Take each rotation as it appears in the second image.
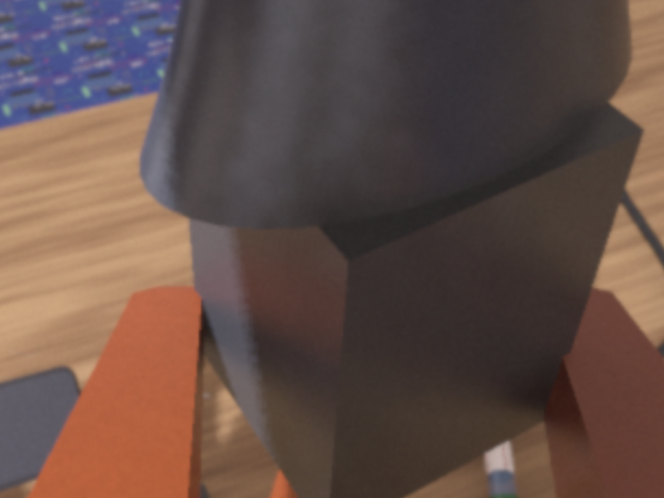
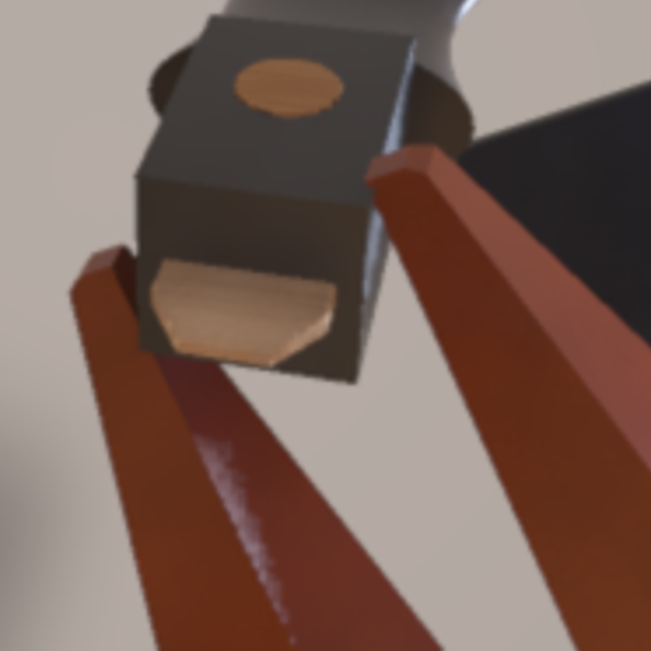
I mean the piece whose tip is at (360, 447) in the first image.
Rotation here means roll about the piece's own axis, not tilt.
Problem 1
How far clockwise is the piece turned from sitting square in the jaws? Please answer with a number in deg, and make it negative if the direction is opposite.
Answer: +29.9

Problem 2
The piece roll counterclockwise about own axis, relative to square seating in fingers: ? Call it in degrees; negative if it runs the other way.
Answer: -29.9
